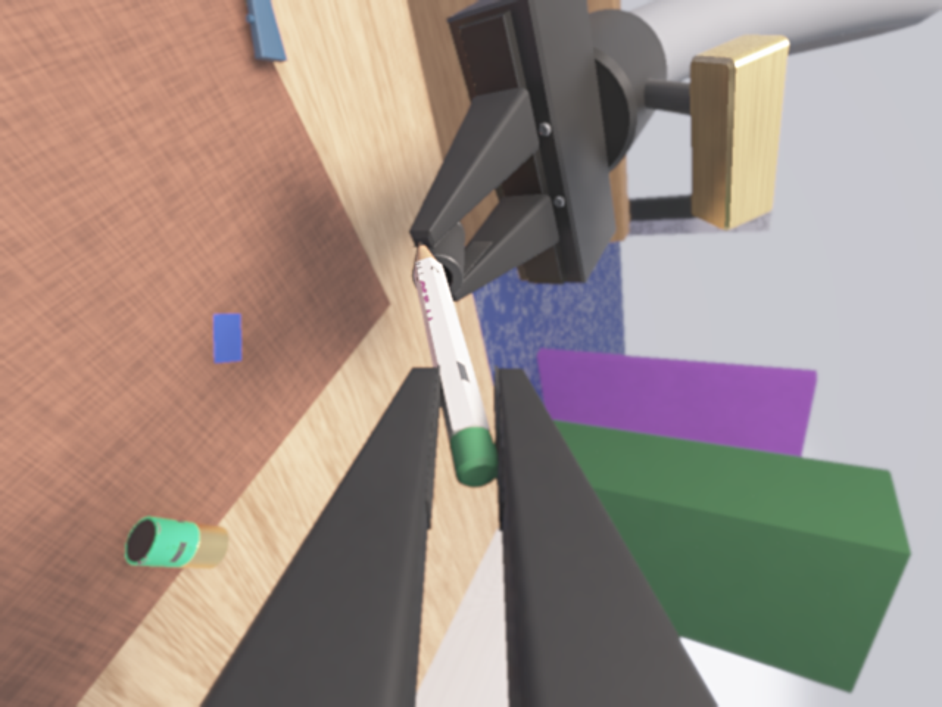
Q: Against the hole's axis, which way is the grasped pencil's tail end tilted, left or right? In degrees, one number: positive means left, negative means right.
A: -11
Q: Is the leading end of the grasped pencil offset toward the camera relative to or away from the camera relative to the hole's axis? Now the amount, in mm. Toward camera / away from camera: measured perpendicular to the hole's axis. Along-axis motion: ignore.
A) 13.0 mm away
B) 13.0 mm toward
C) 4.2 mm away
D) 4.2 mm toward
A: B
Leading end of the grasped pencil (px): (420, 243)
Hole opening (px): (437, 278)
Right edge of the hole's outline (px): (451, 280)
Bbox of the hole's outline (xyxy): [423, 265, 452, 290]
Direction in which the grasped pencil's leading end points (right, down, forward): [-0.19, -0.63, 0.75]
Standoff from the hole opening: 0.2 mm
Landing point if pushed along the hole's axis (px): (420, 242)
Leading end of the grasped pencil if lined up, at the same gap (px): (437, 278)
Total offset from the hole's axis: 15.1 mm
